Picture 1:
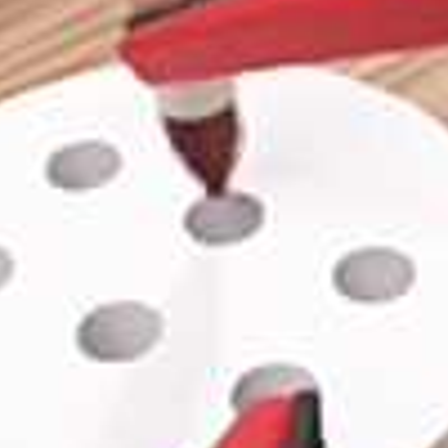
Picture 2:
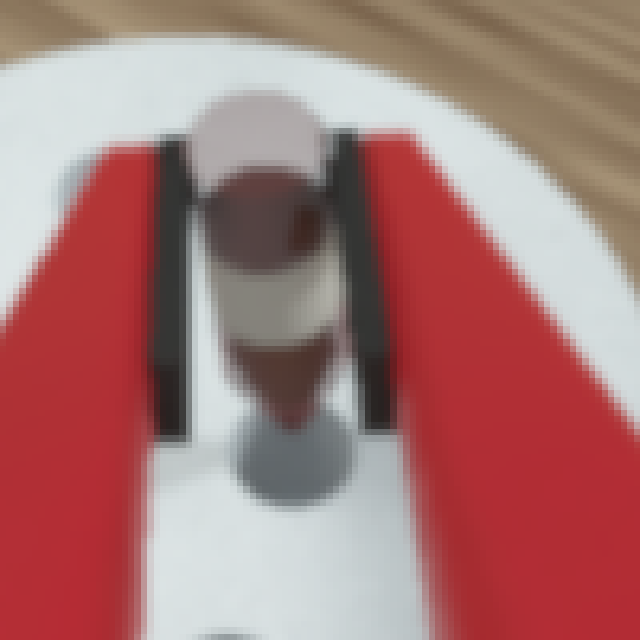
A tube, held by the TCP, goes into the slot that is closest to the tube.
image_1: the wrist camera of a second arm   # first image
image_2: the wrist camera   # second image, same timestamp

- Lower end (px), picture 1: [217, 193]
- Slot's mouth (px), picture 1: [223, 218]
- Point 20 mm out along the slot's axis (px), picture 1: [207, 102]
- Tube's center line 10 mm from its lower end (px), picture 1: [205, 138]
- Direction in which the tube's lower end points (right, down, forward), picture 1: [0.06, 0.73, 0.68]
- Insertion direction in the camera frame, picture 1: [0.01, 0.76, 0.65]
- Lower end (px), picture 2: [293, 419]
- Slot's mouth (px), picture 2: [291, 450]
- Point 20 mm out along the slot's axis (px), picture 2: [285, 319]
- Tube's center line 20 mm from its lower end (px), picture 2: [273, 278]
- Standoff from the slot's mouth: 4.1 mm
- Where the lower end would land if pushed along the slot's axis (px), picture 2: [294, 444]
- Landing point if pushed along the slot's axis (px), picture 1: [220, 216]
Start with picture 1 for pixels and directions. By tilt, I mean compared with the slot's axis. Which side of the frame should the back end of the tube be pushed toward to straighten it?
Right
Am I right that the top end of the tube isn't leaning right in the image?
Yes
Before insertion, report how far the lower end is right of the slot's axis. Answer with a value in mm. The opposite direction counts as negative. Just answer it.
-0.4
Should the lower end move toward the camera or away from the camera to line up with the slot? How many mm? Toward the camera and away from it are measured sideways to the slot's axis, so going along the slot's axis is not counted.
0.5 mm toward
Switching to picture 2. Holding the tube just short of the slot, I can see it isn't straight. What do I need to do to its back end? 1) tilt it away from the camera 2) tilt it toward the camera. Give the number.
2
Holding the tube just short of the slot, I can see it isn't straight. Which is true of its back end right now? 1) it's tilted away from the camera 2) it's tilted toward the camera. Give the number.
1
